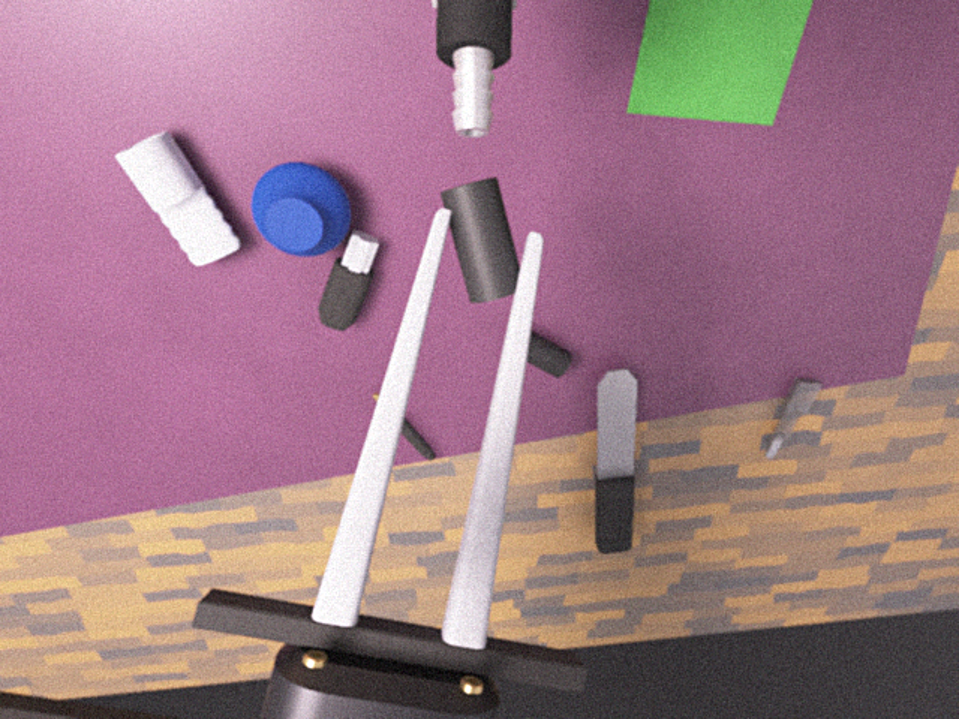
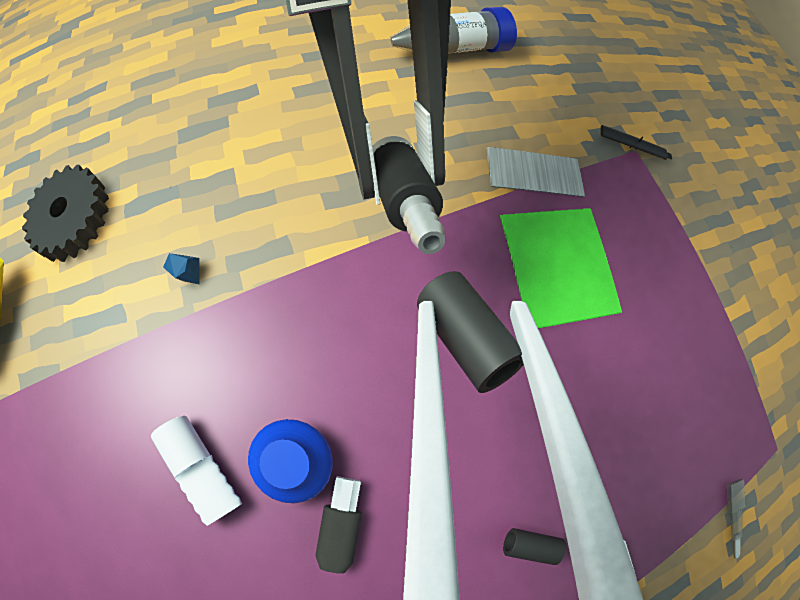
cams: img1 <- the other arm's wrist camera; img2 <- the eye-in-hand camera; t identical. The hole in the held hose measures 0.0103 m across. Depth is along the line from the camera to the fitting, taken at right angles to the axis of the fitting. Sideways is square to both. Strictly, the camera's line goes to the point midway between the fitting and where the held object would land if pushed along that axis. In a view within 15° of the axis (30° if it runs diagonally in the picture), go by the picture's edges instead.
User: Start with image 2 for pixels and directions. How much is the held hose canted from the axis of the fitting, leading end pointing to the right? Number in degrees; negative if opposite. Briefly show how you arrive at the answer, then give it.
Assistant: Leading end at (440, 291)
20 mm back along its center line: (482, 346)
If it were straight, that would be at (463, 346)
The difference has a component of 18.0 px to the right
At about 4.09 px/mm, that's 18.0 / 4.09 = 4.4 mm
Its rear end leans asin(4.4 / 20) = 13° that way, so its leading end points to the left
Answer: -13
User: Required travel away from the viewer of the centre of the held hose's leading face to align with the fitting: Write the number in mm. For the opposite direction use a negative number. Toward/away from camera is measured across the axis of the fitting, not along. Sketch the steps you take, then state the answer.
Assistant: Image 2: leading end at (440, 291), fitting at (431, 242)
Image 1: leading end at (468, 184), fitting at (472, 132)
Let g be the gap along the axis, d the offset away from image 2's camera, and s the offset to the right in image 2
s ≈ -3.2 mm
In image 2 it looks 12.7 mm out along the axis: 0.64 g + 0.76 d + 0.02 s = 12.7
In image 1 it looks 12.3 mm out along the axis: 0.95 g + 0.3 d - 0.09 s = 12.3
Solving: g = 10.0 mm, d = 8.4 mm
Answer: -8.4
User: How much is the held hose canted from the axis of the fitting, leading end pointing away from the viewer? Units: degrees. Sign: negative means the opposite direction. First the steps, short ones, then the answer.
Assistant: If it were straight, the held hose would be seen about 46° from end-on
It's seen about 61° from end-on
Its rear end leans 61 - 46 = 15° away from the viewer, so its leading end points toward the viewer
Answer: -15
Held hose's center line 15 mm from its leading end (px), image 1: (484, 243)
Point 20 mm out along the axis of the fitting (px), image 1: (471, 218)
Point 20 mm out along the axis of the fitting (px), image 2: (454, 291)
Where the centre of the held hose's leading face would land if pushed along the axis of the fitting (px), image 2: (430, 267)
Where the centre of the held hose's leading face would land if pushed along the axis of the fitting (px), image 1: (469, 144)
